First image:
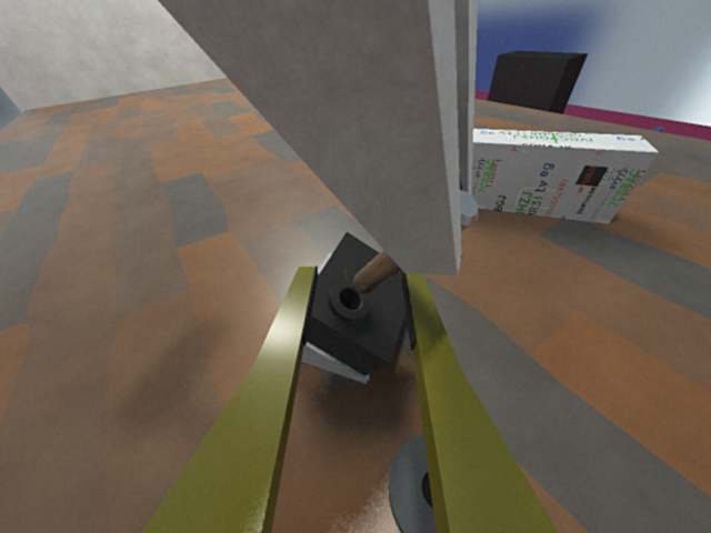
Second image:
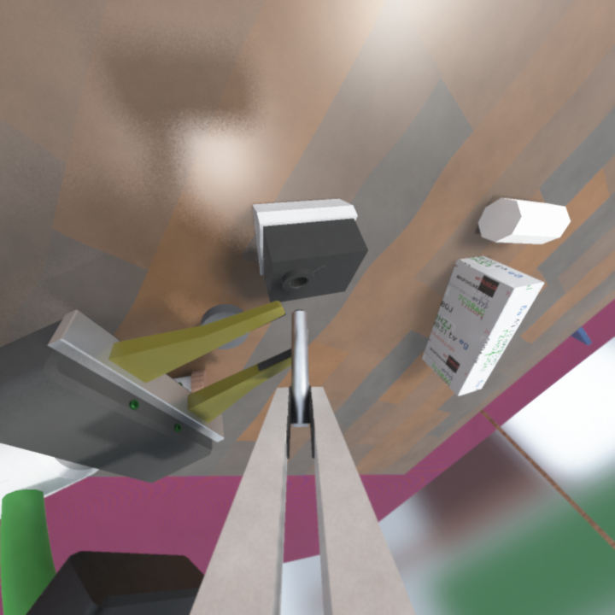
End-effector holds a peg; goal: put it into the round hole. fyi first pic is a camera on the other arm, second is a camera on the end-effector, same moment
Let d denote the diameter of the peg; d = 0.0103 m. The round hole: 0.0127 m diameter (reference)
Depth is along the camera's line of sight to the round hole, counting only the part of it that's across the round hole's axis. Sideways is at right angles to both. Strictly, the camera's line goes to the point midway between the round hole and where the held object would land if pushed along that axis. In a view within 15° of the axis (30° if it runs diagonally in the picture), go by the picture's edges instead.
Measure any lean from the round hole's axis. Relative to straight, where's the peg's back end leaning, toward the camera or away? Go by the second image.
It's leaning toward the camera.

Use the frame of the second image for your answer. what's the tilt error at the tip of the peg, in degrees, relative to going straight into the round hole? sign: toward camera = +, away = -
-2°

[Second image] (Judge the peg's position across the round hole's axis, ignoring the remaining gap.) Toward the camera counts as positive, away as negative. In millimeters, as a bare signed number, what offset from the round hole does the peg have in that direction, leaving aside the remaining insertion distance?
4

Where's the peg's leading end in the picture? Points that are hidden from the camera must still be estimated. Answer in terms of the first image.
[362, 283]

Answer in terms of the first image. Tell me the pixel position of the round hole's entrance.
[351, 298]

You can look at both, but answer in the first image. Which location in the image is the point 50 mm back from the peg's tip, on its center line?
[424, 235]

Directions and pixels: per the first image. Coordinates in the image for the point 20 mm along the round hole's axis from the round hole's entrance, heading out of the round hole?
[367, 280]

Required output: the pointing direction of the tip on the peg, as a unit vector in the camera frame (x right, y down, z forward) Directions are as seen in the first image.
[-0.34, 0.34, 0.88]

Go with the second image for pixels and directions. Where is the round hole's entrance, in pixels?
[298, 282]

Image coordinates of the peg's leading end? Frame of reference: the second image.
[299, 311]

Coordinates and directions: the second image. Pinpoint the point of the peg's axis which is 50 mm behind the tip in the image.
[300, 392]

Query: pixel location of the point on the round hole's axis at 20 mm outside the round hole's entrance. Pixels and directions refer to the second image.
[306, 308]

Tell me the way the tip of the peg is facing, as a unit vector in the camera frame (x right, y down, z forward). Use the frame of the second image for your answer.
[-0.02, -0.90, 0.43]

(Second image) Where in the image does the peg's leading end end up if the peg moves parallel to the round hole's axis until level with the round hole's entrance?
[291, 282]

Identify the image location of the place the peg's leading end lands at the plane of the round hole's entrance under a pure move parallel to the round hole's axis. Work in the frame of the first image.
[343, 304]

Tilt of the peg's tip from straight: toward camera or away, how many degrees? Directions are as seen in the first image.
Away, 13°

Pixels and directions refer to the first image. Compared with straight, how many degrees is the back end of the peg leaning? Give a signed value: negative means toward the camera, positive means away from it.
-13°
